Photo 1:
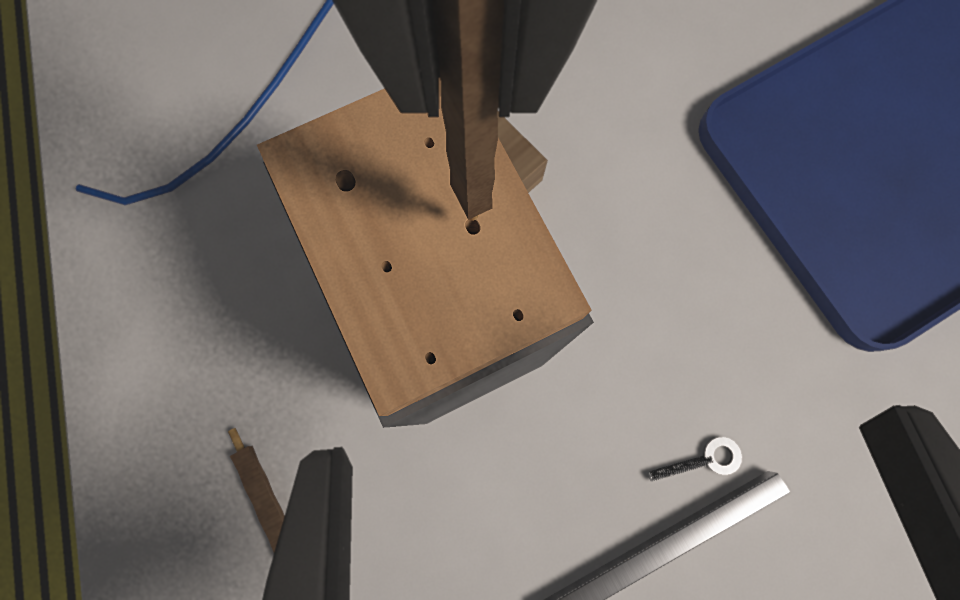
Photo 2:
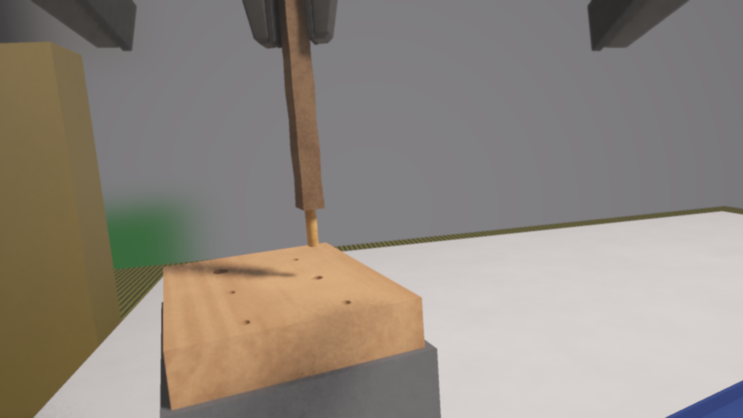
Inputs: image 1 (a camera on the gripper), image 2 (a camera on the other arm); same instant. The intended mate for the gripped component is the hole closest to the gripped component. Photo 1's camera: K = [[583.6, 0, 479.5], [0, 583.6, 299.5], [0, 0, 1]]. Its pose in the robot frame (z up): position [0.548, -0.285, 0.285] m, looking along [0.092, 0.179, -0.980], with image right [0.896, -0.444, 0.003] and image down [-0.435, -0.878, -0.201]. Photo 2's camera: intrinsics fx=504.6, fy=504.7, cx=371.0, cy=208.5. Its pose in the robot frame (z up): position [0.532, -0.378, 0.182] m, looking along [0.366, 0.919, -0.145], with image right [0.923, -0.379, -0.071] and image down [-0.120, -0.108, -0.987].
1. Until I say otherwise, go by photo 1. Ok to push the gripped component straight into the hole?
Yes. It's lined up and straight, so push it straight in.

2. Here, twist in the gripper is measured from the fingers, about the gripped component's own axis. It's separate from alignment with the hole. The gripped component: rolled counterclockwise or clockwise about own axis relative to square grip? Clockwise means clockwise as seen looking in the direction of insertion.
counterclockwise
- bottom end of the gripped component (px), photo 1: (471, 213)
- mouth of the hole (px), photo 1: (472, 226)
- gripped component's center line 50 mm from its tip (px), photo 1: (468, 103)
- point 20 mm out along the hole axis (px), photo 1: (471, 197)
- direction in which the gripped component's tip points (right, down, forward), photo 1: [-0.01, 0.19, 0.98]
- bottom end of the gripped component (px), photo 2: (313, 245)
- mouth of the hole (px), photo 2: (316, 277)
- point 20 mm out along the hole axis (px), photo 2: (310, 209)
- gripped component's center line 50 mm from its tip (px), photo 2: (297, 65)
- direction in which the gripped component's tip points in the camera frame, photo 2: [0.07, 0.99, 0.15]
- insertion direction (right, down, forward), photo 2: [0.07, 0.99, 0.14]
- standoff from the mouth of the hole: 9.4 mm
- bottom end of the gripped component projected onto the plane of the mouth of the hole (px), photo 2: (316, 277)
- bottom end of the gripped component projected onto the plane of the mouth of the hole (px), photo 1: (472, 225)

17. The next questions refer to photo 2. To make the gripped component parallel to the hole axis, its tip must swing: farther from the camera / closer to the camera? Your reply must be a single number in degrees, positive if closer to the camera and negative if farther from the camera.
0

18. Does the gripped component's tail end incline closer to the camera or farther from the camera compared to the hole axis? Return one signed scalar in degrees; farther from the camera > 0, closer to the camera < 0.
0
